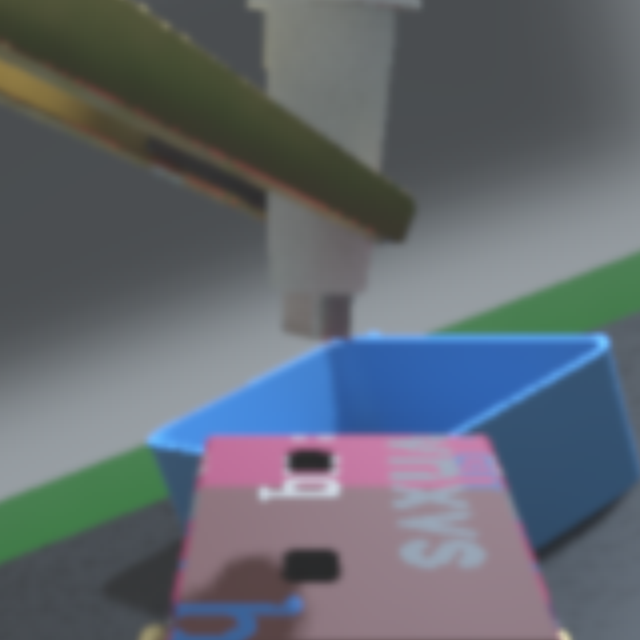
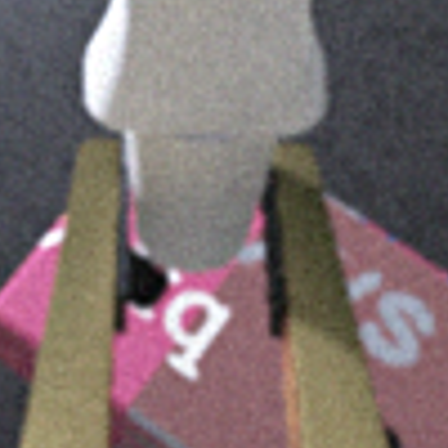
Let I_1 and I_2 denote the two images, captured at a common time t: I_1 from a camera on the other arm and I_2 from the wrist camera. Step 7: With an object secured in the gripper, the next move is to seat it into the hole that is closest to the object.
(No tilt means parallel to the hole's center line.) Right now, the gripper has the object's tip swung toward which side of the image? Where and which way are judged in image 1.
Left

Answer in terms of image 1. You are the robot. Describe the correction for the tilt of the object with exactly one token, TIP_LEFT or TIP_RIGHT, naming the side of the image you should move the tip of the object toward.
TIP_RIGHT

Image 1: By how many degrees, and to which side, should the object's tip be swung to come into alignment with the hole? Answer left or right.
2 degrees, right

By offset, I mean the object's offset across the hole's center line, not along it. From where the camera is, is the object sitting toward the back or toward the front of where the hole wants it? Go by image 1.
front

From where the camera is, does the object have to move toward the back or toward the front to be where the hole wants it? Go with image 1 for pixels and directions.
back

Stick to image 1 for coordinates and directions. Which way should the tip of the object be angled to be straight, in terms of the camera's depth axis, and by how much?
Away from the camera, 6°
